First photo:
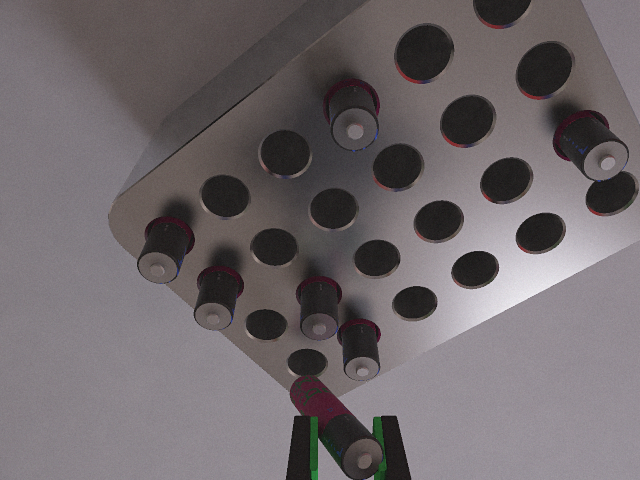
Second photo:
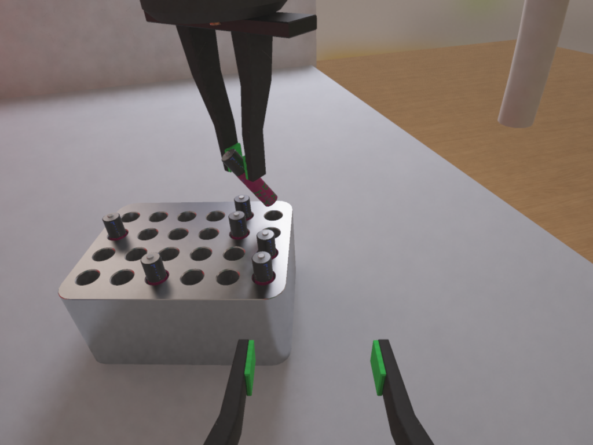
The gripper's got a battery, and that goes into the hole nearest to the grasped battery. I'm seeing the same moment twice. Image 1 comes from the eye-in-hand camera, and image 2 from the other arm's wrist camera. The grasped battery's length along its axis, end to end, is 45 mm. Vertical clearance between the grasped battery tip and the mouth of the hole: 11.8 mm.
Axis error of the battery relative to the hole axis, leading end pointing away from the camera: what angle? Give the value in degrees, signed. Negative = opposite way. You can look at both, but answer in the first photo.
+27.7
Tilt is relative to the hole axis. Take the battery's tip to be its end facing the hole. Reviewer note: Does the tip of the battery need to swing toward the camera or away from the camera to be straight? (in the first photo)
The tip needs to swing 27.7° toward the camera.
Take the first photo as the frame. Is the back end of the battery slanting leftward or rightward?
It slants rightward.
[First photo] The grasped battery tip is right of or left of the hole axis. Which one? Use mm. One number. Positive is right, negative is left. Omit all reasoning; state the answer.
-0.1
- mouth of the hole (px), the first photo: (306, 364)
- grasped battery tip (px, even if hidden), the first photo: (306, 391)
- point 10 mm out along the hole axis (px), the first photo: (306, 388)
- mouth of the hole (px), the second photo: (273, 215)
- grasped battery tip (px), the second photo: (271, 201)
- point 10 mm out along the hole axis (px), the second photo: (272, 202)
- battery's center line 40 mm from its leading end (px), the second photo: (232, 159)
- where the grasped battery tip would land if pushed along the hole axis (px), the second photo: (272, 215)
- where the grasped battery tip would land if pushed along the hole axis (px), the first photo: (306, 362)
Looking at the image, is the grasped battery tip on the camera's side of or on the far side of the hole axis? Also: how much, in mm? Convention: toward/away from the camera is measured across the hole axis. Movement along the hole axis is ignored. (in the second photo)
camera's side, 0.5 mm
